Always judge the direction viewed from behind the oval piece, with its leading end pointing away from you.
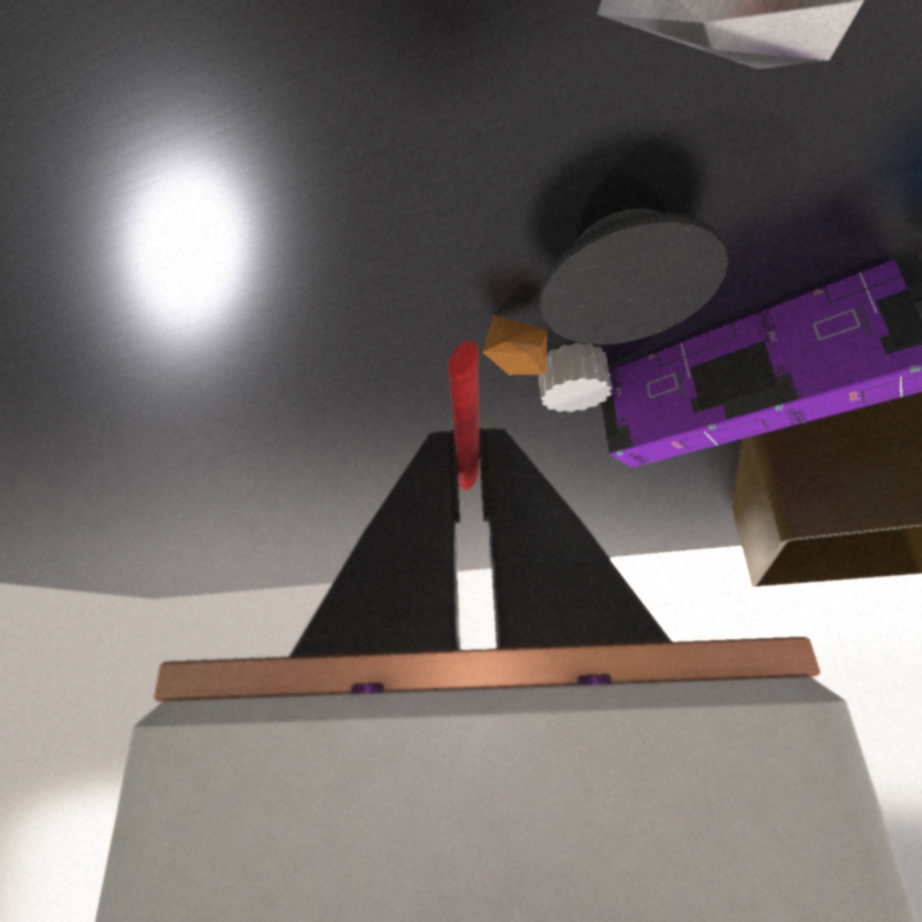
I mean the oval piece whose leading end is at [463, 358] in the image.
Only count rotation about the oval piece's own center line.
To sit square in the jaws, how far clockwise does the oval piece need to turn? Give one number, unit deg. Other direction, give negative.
21
